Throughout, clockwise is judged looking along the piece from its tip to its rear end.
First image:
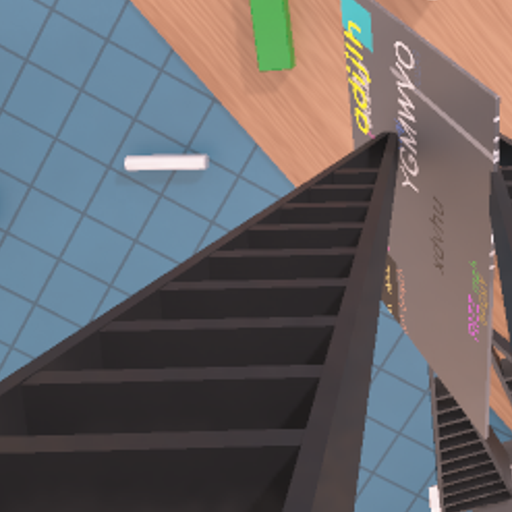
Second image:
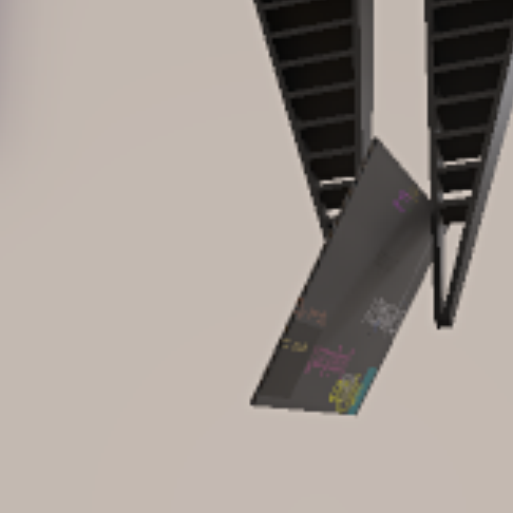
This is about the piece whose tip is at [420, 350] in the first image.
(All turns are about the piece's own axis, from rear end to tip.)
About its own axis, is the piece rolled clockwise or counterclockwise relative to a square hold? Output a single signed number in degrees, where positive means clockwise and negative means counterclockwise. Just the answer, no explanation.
32
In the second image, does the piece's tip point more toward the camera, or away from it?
toward
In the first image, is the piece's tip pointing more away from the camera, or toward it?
away
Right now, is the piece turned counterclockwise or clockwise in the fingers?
clockwise
